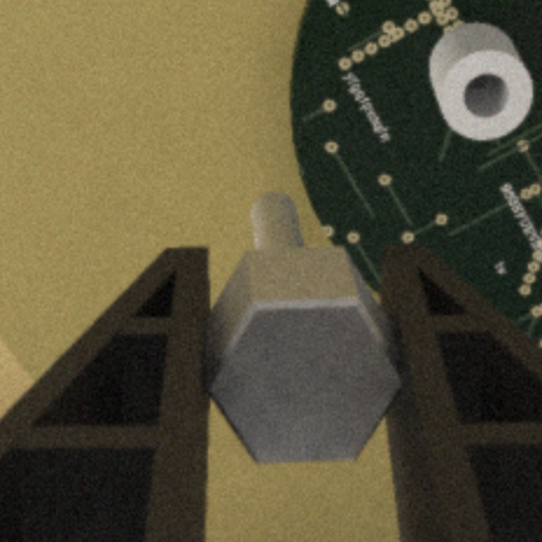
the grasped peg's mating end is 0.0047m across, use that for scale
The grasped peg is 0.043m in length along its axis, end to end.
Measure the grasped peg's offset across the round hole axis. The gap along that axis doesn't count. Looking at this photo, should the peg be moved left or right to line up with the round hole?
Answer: It should be moved right.

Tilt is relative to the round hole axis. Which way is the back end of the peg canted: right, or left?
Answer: It's canted right.

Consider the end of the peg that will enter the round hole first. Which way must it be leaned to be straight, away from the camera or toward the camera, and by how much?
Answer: Toward the camera, 3°

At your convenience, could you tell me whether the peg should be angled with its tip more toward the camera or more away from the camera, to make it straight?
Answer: Toward

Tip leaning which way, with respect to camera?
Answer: Away from the camera.
